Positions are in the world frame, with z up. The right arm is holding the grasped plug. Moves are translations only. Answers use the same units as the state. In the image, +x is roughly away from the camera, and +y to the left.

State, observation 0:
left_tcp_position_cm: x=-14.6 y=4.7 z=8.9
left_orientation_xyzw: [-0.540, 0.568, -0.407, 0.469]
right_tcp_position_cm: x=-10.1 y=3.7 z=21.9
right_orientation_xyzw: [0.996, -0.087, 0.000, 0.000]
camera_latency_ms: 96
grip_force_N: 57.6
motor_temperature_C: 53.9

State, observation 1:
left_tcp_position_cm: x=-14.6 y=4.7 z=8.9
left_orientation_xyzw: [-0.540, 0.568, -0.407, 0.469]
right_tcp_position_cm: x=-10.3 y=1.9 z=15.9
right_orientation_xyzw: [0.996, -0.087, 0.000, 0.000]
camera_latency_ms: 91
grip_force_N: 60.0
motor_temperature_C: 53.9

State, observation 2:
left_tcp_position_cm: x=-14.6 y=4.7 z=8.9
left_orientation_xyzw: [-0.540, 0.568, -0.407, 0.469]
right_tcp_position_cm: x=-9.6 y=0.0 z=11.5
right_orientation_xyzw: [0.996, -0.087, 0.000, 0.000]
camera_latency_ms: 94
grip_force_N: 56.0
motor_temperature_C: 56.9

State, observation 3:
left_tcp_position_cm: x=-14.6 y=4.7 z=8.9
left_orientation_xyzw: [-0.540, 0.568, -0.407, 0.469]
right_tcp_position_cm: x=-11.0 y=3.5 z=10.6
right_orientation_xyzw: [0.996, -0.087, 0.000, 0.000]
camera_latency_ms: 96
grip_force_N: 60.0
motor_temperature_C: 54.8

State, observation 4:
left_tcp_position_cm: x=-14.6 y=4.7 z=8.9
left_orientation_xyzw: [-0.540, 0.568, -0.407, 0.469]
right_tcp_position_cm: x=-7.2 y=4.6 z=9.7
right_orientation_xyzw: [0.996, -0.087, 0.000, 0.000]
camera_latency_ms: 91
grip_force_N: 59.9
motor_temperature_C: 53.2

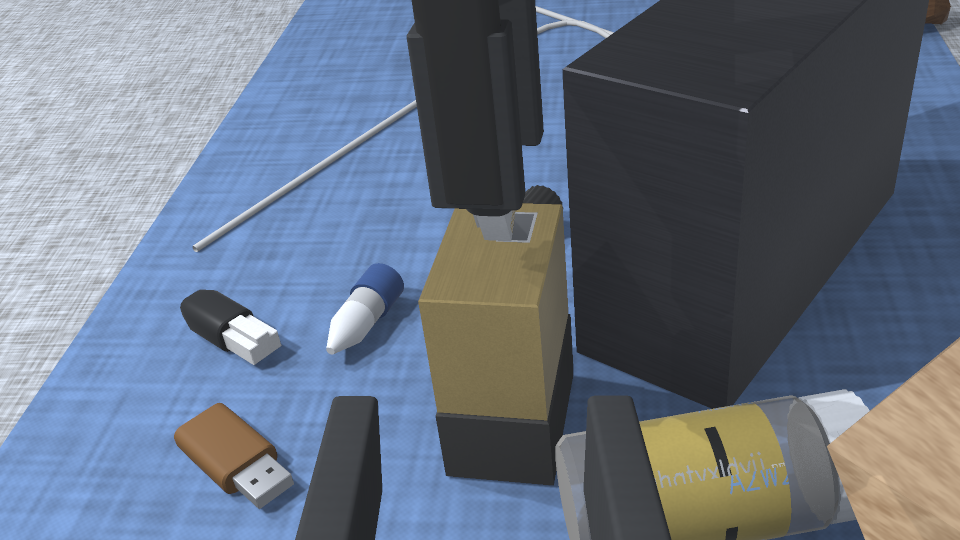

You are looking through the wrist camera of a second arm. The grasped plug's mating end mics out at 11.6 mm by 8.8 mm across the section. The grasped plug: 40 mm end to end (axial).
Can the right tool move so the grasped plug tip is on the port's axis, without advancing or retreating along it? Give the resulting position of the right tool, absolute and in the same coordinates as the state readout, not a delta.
x=-5.7 y=4.3 z=9.7

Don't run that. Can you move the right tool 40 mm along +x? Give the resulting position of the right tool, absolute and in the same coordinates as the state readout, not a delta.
x=-3.2 y=4.6 z=9.7

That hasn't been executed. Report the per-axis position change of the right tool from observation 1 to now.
x=3.1 y=2.7 z=-6.2

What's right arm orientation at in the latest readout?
[0.996, -0.087, 0.000, 0.000]
